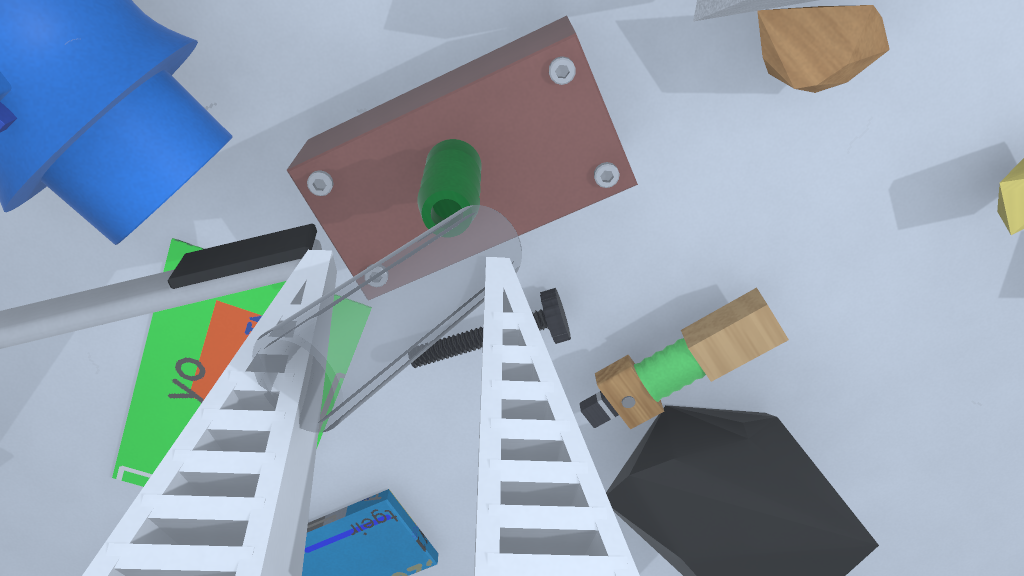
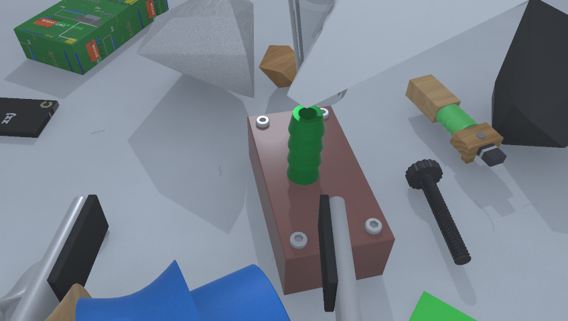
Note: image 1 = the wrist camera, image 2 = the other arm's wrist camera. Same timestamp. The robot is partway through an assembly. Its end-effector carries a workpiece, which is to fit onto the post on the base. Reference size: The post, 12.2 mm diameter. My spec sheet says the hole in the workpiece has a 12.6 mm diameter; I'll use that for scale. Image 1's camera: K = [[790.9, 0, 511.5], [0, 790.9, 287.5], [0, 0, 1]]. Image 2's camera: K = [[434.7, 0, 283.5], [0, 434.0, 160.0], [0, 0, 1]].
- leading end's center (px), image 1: [484, 245]
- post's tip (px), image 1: [447, 214]
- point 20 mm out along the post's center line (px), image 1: [440, 260]
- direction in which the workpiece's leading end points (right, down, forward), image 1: [0.47, -0.41, 0.78]
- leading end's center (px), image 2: [323, 83]
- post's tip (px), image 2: [307, 113]
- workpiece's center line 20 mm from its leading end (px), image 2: [323, 51]
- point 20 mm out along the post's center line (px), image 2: [312, 58]
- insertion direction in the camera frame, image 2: [-0.02, 0.69, 0.72]
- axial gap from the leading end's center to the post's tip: 0.007 m
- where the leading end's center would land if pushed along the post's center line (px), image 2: [321, 101]
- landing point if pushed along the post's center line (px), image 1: [485, 230]

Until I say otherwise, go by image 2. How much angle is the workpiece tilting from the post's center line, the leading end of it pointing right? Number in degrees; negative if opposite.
2.8

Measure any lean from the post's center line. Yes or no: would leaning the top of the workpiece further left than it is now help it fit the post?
no

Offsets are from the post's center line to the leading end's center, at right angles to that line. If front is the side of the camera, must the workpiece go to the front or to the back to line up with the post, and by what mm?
To the front, 7 mm.

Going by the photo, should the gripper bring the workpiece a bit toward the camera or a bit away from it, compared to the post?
A bit toward the camera, 7 mm.

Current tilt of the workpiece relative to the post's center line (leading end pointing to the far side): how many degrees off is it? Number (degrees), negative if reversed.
29.1

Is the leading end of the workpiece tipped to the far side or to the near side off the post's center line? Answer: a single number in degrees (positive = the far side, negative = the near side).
29.1

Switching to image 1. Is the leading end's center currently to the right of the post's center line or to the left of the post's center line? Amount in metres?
right, 0.007 m
